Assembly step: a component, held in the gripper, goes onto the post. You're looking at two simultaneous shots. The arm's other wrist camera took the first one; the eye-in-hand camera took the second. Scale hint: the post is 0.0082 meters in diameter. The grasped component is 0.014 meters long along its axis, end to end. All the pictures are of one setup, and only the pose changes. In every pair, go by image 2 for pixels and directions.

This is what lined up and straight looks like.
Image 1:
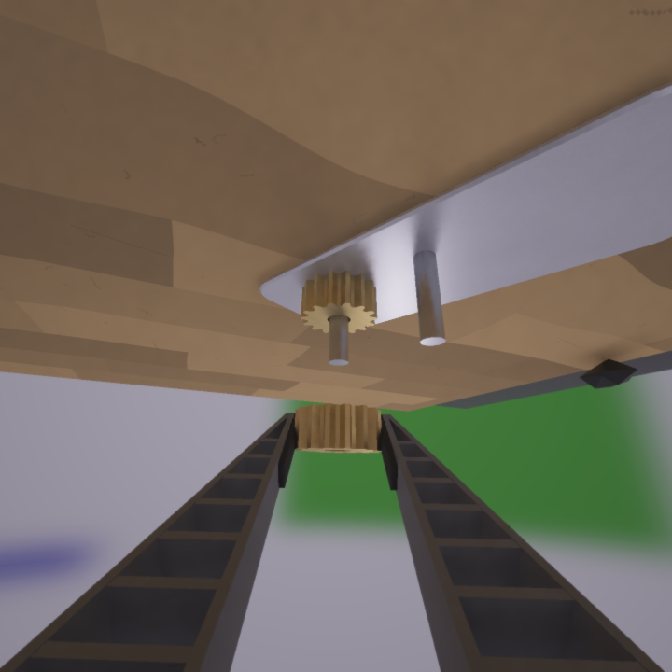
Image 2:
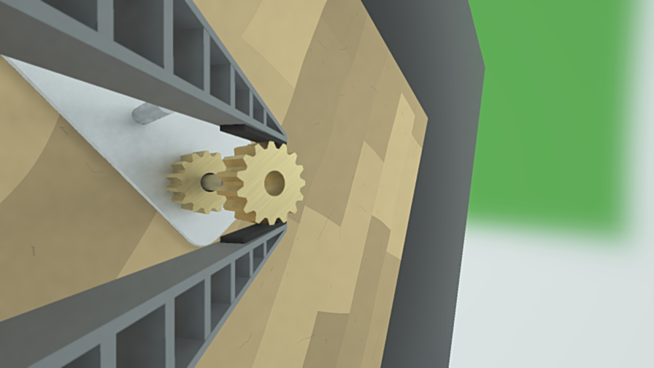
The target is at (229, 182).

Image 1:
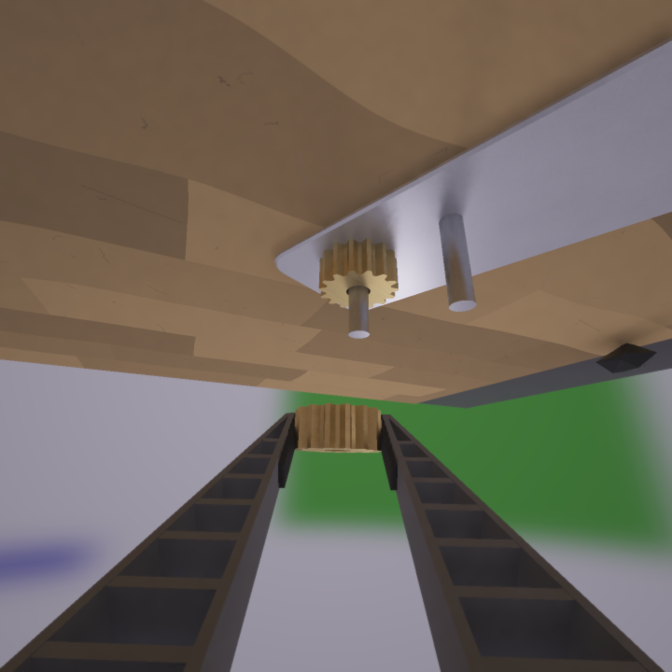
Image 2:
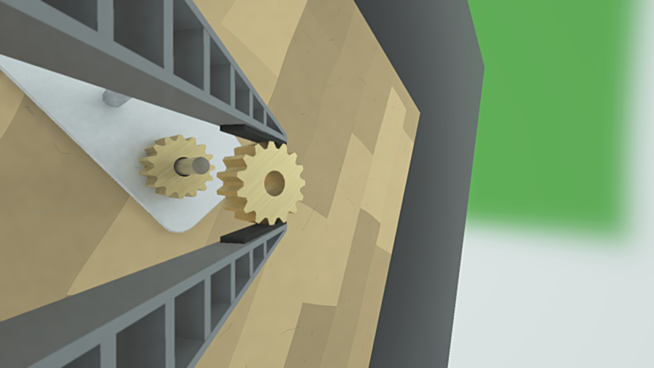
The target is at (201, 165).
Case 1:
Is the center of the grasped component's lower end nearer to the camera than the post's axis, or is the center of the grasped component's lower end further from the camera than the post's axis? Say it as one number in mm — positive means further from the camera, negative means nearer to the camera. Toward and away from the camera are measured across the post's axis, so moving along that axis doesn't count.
8.8
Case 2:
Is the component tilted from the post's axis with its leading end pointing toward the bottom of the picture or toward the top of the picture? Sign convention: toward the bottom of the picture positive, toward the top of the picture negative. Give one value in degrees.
0

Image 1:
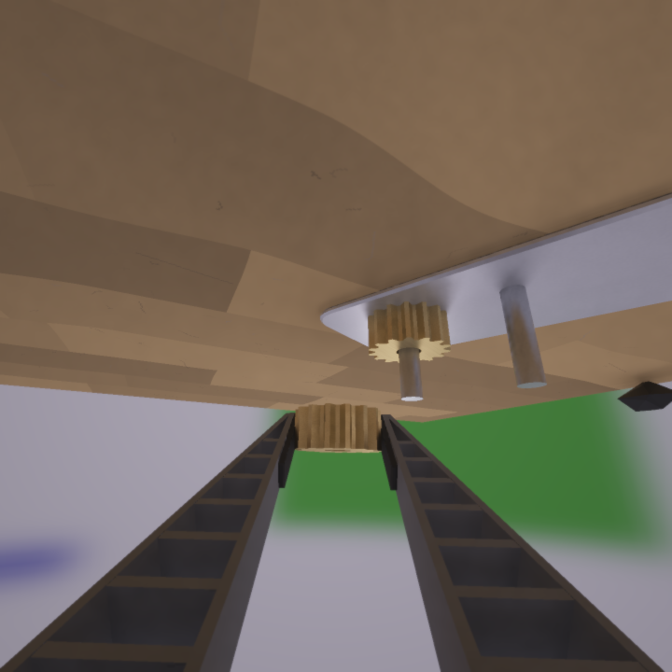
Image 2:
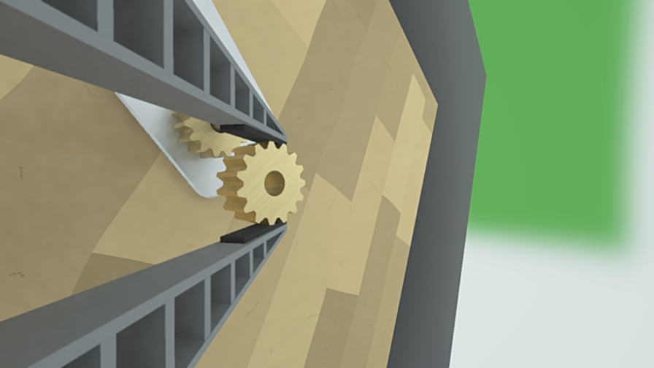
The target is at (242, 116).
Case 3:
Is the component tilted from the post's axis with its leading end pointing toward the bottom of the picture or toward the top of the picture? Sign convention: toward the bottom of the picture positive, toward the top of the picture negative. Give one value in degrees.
0

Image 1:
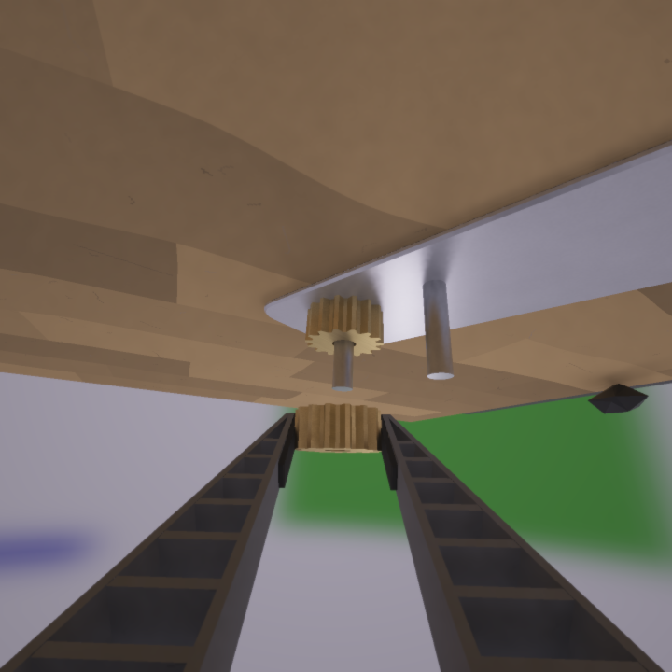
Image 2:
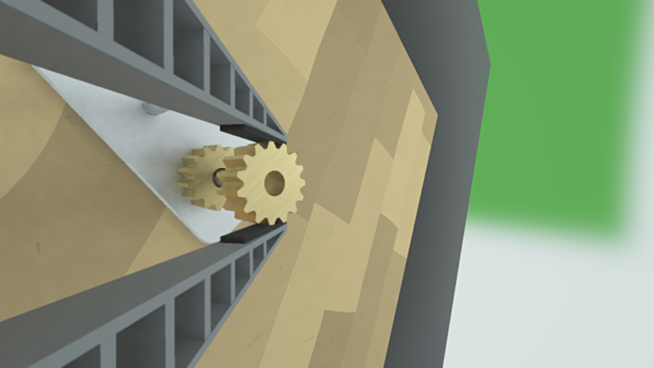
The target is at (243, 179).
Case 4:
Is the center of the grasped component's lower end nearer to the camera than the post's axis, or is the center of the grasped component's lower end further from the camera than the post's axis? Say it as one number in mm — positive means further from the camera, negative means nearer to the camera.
-0.8
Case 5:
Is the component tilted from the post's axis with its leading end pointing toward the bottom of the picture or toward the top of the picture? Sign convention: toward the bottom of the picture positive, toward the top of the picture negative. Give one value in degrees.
2
